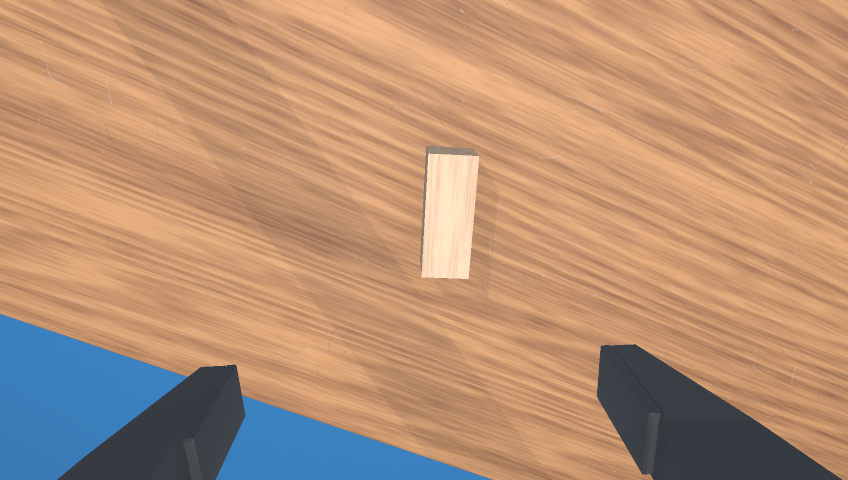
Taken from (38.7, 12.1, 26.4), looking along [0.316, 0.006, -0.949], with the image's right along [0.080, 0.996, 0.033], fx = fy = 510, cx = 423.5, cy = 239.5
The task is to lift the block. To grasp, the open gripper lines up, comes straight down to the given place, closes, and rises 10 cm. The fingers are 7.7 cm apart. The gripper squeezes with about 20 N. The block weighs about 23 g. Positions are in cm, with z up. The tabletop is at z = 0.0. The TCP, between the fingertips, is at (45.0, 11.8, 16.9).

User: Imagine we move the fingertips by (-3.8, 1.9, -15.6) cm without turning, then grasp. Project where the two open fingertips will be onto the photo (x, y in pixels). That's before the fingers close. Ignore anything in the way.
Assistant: (364, 126) and (523, 119)

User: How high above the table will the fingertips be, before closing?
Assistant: 1.2 cm

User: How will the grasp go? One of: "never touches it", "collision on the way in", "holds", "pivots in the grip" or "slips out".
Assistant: never touches it
